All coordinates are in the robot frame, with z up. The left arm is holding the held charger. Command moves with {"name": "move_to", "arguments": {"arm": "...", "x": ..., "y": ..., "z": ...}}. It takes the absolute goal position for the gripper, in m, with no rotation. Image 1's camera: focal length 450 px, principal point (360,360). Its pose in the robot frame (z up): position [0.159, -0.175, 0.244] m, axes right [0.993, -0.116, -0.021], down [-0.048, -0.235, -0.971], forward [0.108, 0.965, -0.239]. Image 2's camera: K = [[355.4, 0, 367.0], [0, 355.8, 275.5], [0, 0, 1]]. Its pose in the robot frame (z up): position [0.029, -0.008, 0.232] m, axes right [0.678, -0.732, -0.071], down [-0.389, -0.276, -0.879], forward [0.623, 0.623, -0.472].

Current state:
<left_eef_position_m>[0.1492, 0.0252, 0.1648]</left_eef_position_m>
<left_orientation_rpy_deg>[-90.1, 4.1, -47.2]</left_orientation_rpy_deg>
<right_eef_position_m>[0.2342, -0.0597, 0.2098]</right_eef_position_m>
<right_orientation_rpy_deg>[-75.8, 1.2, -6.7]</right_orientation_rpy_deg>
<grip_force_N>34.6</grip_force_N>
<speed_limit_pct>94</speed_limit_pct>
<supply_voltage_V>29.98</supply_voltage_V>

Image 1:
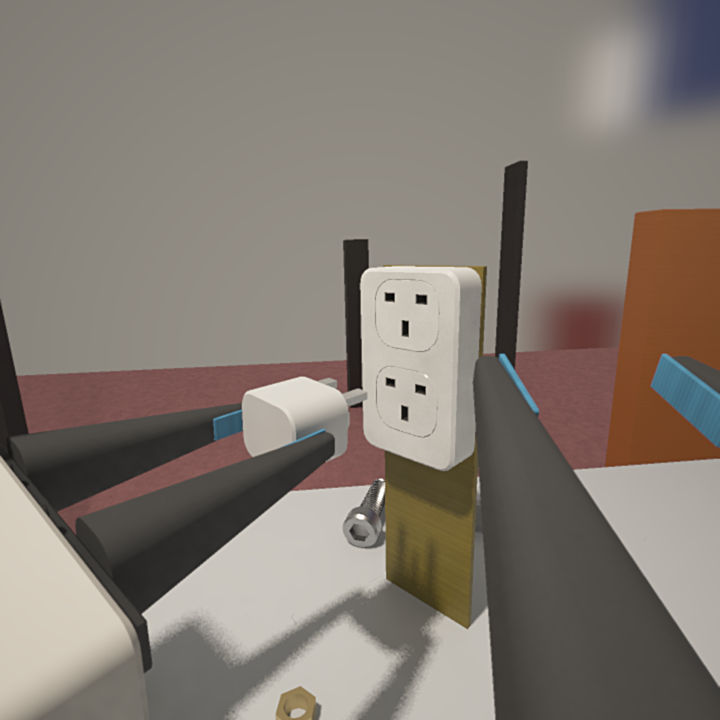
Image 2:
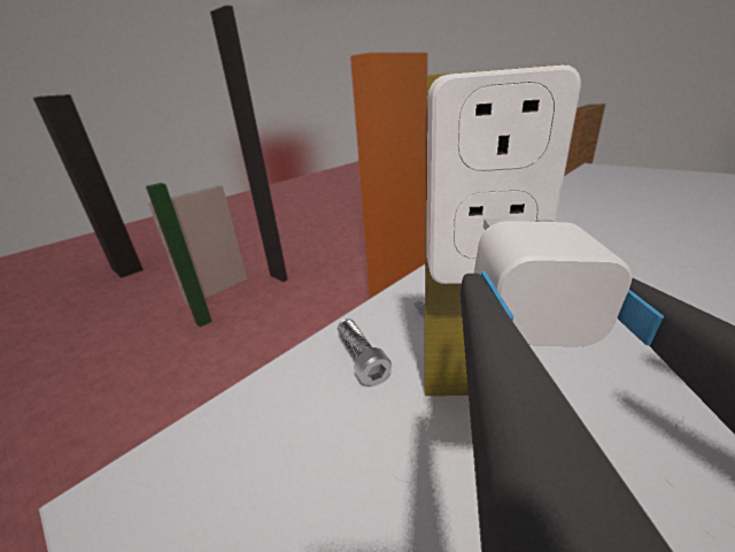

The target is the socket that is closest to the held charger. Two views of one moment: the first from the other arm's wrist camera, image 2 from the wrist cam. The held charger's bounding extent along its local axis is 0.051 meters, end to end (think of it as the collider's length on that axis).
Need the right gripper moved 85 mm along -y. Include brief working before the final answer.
Now at [0.2342, -0.0597, 0.2098]
Move by [0.0000, -0.0850, 0.0000]
x: 0.2342 + 0.0000 = 0.2342
y: -0.0597 - 0.0850 = -0.1447
z: 0.2098 + 0.0000 = 0.2098
So: {"name": "move_to", "arguments": {"arm": "right", "x": 0.2342, "y": -0.1447, "z": 0.2098}}
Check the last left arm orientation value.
[-90.1, 4.1, -47.2]
